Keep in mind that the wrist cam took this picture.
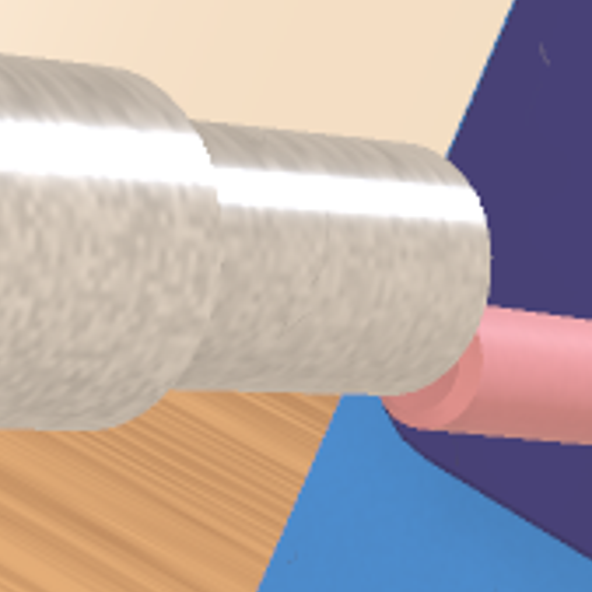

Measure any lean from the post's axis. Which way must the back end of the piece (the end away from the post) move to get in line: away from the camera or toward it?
Toward it
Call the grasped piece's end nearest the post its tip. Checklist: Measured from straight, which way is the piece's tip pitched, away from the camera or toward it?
The tip is pitched 5° toward the camera.
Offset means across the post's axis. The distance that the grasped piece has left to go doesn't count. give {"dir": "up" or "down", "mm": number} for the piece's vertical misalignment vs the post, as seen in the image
{"dir": "up", "mm": 4}
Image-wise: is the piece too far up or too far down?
Too far up
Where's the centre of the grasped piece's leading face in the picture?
(395, 269)
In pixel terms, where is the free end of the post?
(418, 362)
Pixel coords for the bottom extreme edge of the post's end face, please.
(410, 411)
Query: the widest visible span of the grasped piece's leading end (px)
253 px
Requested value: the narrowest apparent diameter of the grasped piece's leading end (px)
193 px
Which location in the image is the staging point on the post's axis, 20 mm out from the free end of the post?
(155, 331)
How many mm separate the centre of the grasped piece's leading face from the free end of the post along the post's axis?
3 mm
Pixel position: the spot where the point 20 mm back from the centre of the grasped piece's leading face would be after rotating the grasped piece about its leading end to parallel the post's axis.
(124, 227)
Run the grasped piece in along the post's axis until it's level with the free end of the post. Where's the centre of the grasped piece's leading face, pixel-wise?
(435, 275)
